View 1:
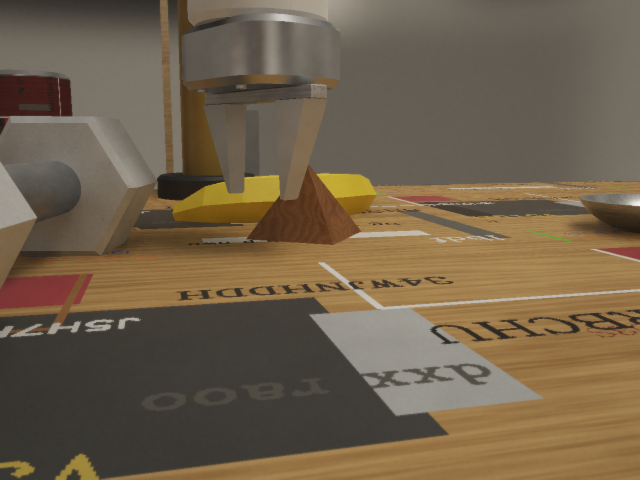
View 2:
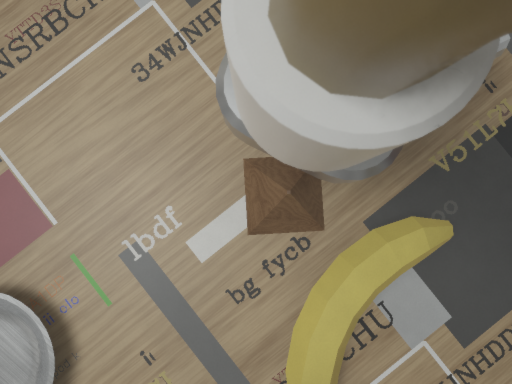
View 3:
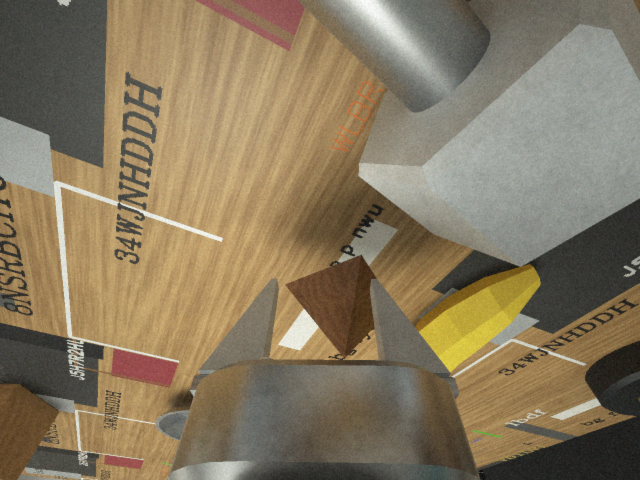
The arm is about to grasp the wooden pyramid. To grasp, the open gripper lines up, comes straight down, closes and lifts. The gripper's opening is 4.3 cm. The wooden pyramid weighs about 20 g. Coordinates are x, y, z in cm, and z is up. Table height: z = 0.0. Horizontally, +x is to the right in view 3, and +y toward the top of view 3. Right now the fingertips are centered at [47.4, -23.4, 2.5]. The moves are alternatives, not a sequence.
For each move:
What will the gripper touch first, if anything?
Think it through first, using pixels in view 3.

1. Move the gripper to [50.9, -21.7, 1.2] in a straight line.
Path of the gripper's tip: [324, 284] to [400, 239]
Height above the table: 2.5 cm to 1.2 cm
Nothing is in the way.
Answer: Nothing

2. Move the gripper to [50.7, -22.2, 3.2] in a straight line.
Path of the gripper's tip: [324, 284] to [403, 277]
Height above the table: 2.5 cm to 3.2 cm
Nothing is in the way.
Answer: Nothing
